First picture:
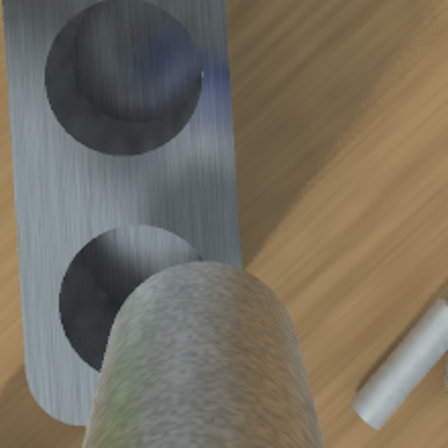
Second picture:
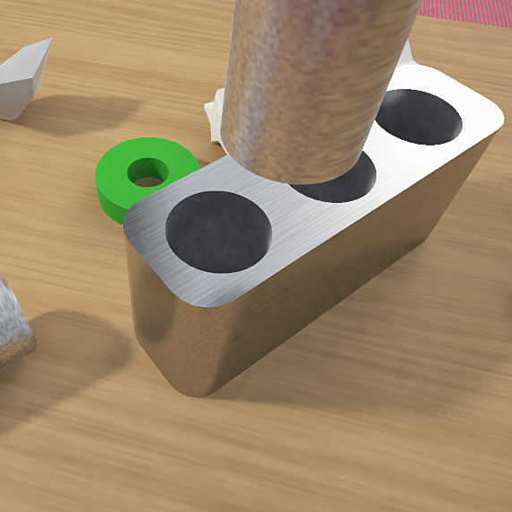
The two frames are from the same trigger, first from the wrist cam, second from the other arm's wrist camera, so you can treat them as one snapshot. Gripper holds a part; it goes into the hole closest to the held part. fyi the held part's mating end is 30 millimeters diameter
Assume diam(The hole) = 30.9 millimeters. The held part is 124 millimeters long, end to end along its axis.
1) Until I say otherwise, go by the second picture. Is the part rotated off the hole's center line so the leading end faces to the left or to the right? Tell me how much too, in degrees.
0°
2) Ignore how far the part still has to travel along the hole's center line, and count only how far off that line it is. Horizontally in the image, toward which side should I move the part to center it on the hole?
The left.
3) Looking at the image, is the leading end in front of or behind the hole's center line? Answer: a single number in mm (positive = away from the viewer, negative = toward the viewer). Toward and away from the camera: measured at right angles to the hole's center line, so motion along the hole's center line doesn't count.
-5.2
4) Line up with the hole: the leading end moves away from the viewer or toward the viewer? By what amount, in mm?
away, 5.2 mm
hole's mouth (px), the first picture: [137, 303]
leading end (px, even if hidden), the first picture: [203, 353]
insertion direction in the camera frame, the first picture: [0.00, 0.00, 1.00]
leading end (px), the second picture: [289, 139]
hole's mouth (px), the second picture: [218, 229]
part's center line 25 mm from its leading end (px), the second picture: [316, 28]
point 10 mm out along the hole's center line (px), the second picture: [221, 206]
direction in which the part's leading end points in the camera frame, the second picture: [-0.01, 0.59, 0.81]
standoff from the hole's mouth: 40.0 mm
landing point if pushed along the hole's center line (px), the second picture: [261, 251]
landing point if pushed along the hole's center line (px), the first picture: [202, 275]
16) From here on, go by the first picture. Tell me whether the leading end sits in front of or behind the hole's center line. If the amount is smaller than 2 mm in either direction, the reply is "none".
in front
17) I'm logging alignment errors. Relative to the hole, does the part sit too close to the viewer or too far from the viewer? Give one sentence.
It sits too close to the viewer.
